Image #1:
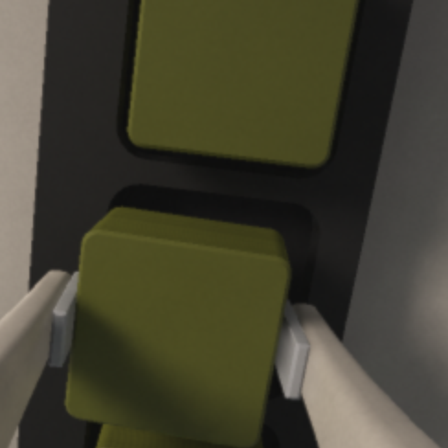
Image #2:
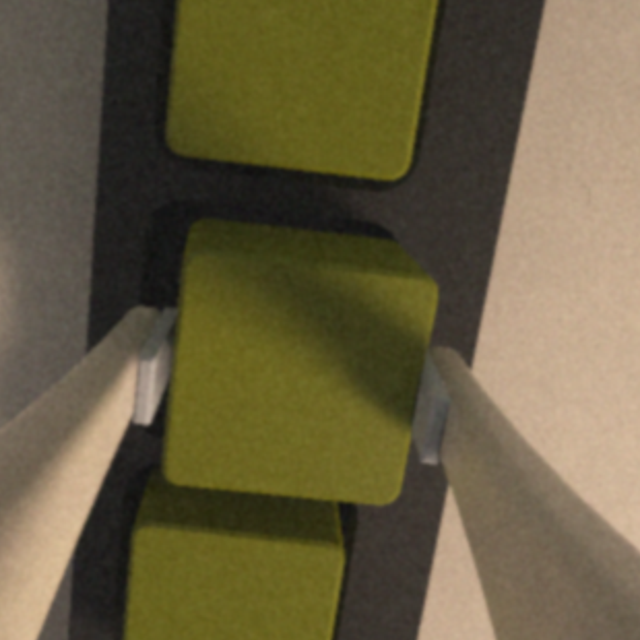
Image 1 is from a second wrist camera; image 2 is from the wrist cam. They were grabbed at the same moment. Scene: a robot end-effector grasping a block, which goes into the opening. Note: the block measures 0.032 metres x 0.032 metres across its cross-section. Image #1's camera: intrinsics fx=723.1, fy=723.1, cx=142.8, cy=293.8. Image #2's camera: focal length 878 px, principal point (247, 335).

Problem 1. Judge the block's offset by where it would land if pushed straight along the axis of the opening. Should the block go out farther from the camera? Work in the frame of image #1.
No

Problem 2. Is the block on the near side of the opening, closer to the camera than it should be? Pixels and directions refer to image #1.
No

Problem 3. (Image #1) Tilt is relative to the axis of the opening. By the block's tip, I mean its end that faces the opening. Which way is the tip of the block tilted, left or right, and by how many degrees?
Right, 3.2 degrees

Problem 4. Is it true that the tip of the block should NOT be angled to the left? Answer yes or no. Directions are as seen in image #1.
no
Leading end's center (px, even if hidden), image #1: (184, 301)
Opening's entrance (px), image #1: (202, 296)
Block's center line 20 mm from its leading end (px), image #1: (174, 337)
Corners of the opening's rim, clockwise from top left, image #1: (110, 180), (326, 207), (288, 404), (90, 377)
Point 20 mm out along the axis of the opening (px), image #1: (202, 332)
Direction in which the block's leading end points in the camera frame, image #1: [0.13, -0.28, 0.95]
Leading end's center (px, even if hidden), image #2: (284, 331)
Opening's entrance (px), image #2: (262, 335)
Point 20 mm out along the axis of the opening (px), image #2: (260, 379)
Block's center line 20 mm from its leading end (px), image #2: (294, 377)
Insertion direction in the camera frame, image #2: [0.03, -0.29, 0.96]
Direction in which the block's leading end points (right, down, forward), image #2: [-0.03, -0.30, 0.95]
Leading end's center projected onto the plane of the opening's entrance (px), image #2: (284, 330)
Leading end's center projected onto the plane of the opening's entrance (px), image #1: (184, 300)

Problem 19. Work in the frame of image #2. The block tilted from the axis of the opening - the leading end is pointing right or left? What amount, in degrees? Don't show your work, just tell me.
Left, 3.2°
